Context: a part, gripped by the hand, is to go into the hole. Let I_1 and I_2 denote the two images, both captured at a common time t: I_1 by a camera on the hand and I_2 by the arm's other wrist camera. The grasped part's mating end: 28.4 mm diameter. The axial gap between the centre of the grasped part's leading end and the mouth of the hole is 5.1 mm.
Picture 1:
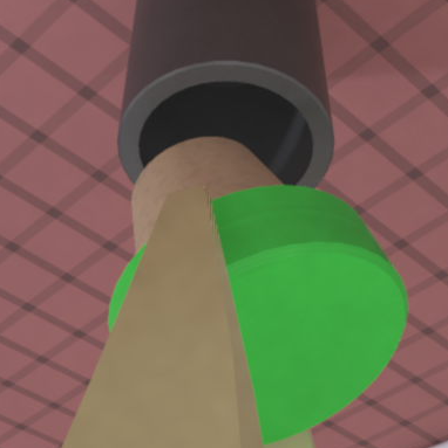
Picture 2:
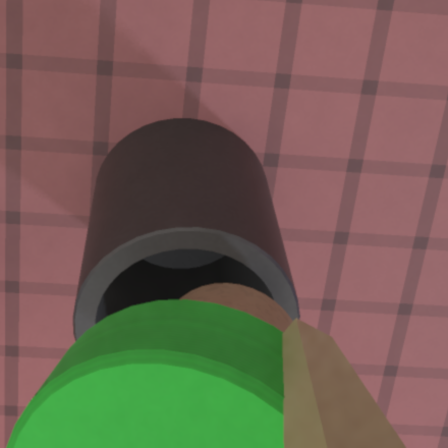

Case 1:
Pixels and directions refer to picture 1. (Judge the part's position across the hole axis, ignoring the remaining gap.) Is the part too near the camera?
No

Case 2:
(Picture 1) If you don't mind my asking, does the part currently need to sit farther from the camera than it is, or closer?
closer

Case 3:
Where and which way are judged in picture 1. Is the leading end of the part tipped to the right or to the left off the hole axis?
left

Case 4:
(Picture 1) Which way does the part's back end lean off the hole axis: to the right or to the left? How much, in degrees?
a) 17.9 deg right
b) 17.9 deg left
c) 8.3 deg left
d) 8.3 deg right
a

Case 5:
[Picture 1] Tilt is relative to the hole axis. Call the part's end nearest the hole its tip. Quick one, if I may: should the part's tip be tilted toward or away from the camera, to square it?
Toward

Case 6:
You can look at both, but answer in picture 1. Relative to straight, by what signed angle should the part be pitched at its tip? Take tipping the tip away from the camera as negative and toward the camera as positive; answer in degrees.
+4.9°
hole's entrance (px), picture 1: [226, 150]
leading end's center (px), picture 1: [197, 192]
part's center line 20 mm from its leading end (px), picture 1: [236, 275]
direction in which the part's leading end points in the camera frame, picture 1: [-0.32, -0.59, 0.74]
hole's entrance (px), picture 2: [186, 326]
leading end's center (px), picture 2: [230, 352]
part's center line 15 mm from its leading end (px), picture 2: [211, 410]
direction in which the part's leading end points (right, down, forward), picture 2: [0.23, -0.17, 0.96]
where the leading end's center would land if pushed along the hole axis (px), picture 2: [228, 329]
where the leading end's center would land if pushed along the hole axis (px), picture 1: [198, 170]
